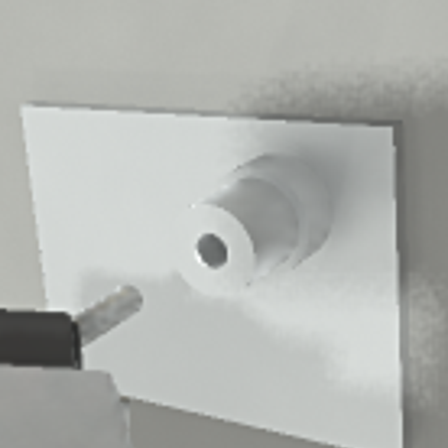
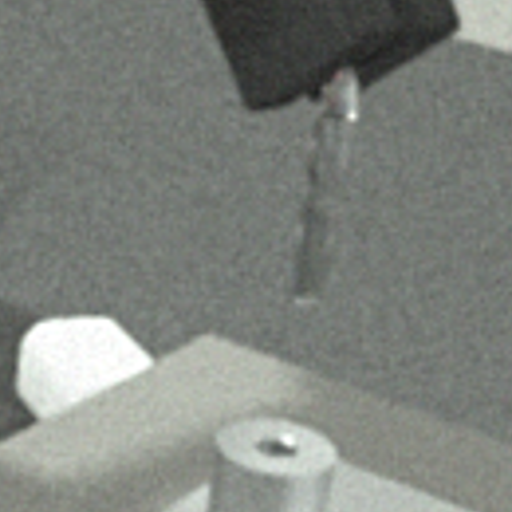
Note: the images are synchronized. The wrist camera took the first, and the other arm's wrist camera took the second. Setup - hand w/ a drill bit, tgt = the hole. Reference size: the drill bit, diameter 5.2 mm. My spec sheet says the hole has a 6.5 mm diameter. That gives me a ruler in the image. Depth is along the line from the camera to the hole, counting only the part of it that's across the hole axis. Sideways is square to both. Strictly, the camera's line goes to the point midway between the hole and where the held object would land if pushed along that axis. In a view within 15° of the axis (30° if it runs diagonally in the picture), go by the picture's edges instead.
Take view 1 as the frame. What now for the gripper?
It's lined up and straight, so slide it straight in.
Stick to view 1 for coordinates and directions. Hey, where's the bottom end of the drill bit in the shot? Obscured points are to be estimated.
[132, 297]
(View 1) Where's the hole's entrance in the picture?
[211, 251]
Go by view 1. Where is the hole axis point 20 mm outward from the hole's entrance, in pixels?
[149, 289]
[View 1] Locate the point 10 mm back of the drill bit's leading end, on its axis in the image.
[97, 319]
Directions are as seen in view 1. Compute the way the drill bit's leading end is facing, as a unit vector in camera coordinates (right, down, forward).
[0.64, -0.34, 0.68]
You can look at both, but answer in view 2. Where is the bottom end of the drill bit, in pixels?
[304, 297]
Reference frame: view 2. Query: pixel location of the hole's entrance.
[276, 446]
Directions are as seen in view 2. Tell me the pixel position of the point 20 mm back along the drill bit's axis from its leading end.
[327, 164]
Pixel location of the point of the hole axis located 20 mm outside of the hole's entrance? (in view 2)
[297, 325]
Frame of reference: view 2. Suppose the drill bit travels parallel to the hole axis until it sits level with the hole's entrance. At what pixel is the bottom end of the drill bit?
[277, 447]
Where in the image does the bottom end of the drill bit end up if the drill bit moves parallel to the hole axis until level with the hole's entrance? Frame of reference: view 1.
[209, 250]
